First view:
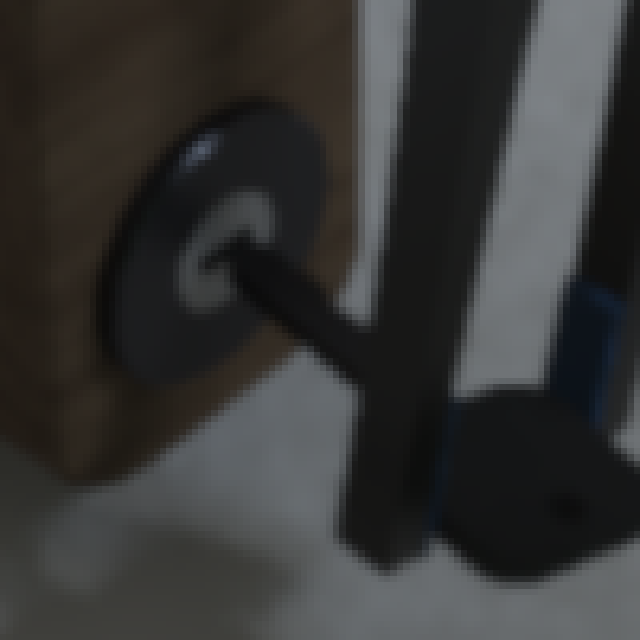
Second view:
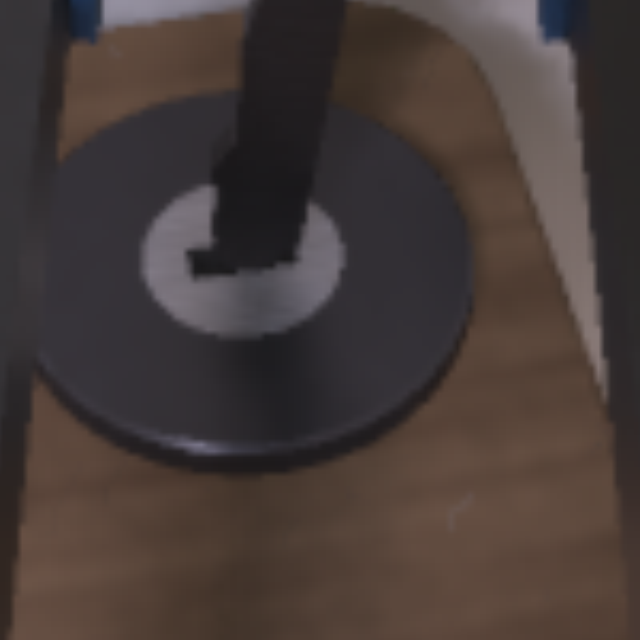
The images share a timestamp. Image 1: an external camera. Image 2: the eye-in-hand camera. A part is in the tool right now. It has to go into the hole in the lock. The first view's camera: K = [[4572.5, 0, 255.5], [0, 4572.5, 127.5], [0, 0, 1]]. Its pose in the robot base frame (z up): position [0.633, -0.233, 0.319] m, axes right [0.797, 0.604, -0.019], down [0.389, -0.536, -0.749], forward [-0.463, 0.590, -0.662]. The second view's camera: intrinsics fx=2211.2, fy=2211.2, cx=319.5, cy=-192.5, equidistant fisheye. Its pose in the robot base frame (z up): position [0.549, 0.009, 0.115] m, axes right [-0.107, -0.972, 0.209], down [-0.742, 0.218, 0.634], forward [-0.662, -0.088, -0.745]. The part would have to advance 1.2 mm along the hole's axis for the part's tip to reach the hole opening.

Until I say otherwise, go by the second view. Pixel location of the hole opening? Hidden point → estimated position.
(242,256)
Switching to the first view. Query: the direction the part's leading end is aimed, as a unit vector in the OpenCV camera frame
[-0.63, -0.51, 0.59]
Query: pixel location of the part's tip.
(235,248)
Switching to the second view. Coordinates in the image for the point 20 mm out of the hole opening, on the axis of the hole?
(234,34)
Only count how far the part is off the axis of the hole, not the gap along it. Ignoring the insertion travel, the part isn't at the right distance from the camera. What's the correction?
Move it farther from the camera.
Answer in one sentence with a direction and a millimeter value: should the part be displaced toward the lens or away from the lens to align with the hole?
It should be displaced 1.1 mm away from the lens.
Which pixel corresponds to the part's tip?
(243,257)
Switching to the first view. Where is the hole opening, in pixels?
(225,250)
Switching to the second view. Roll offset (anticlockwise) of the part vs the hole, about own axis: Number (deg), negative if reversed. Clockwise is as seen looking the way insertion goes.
-12
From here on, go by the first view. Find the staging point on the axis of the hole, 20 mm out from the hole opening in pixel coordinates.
(385,353)
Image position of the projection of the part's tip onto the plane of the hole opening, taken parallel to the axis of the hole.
(225,242)
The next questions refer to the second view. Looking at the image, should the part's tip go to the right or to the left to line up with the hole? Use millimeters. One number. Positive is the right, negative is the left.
-0.1
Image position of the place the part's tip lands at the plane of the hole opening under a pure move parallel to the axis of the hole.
(244,269)
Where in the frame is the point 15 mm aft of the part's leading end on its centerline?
(271,90)
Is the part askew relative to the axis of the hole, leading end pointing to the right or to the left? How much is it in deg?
Left, 7°
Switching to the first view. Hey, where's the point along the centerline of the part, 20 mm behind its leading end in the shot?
(375,365)
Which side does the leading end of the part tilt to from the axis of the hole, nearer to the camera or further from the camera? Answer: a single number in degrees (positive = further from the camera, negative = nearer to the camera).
4
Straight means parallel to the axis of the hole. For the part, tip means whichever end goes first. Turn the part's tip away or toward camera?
toward
